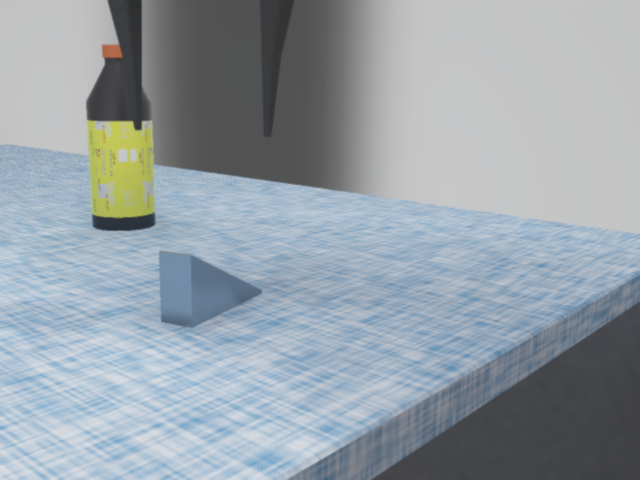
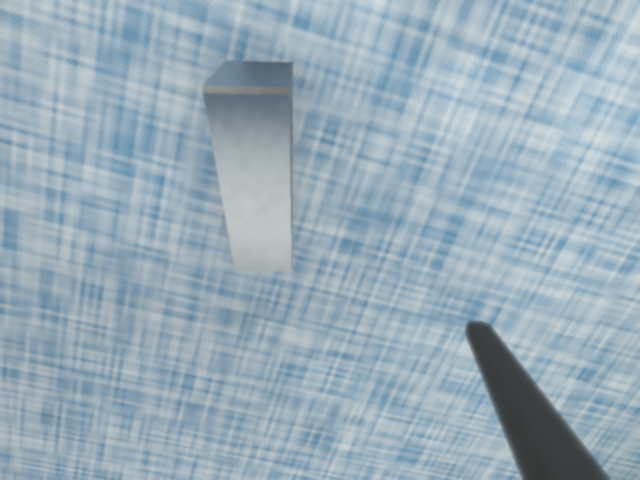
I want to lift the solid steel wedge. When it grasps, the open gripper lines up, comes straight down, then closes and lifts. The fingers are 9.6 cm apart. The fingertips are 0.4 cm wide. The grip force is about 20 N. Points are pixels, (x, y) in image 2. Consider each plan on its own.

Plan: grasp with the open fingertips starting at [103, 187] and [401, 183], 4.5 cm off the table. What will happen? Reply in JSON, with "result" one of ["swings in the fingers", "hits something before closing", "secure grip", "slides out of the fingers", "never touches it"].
{"result": "never touches it"}

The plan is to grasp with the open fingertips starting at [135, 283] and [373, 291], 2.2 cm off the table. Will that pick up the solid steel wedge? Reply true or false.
false

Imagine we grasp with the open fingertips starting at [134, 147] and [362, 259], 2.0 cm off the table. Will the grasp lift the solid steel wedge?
No.

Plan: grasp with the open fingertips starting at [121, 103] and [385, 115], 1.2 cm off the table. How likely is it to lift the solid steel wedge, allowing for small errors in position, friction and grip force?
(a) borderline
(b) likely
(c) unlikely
b

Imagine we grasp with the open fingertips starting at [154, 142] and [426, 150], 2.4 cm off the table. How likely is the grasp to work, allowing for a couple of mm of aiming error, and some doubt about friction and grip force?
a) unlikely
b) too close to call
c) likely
c
